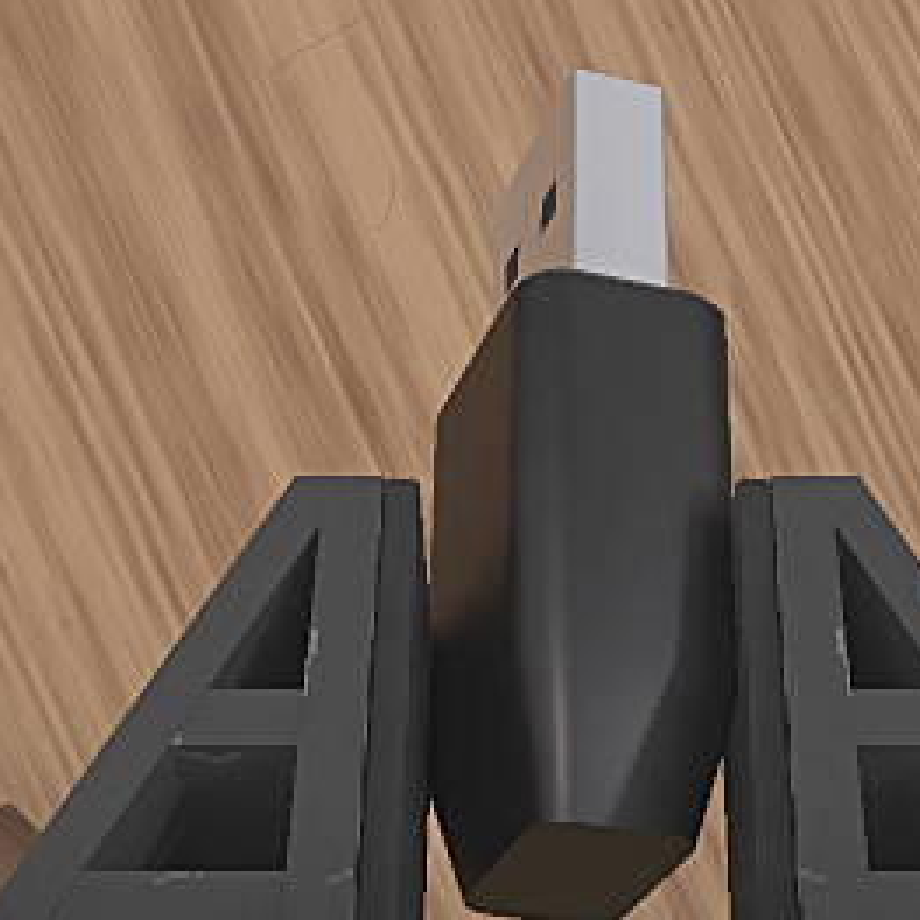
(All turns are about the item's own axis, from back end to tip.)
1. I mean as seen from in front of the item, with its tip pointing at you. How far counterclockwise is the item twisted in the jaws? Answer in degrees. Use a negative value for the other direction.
19
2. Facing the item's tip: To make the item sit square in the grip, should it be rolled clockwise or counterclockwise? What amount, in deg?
clockwise, 19°
